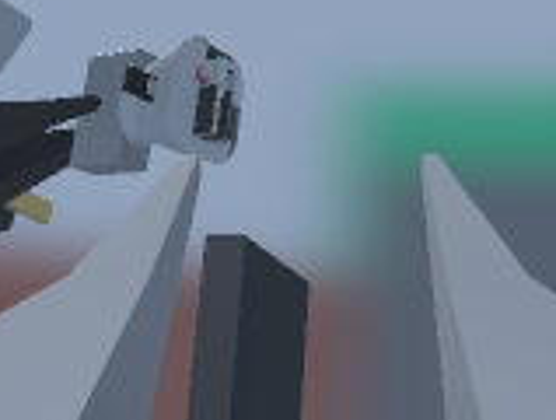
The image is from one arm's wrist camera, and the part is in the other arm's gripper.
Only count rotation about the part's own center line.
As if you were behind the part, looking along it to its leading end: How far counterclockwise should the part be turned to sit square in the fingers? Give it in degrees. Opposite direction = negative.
10
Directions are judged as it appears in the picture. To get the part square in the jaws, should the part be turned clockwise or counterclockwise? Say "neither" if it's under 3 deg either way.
clockwise
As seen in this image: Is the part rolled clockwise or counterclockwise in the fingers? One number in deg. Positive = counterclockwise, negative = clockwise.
10
